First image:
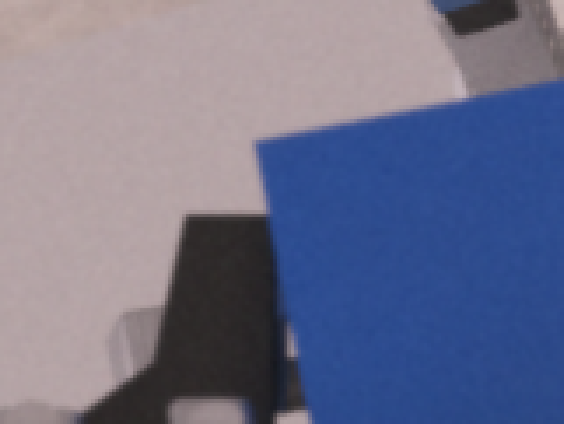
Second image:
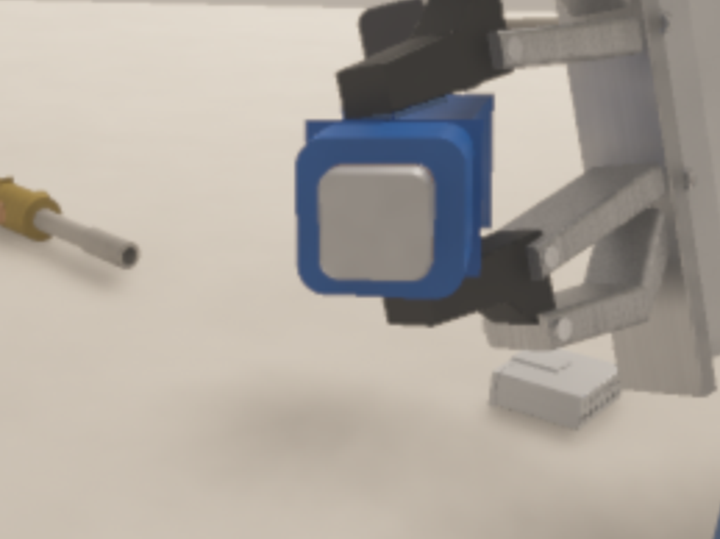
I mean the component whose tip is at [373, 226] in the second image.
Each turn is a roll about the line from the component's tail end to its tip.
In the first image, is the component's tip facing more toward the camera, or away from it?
away
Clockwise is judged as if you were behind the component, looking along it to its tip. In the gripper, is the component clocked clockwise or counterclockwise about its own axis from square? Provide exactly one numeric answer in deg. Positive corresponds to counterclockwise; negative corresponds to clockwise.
11
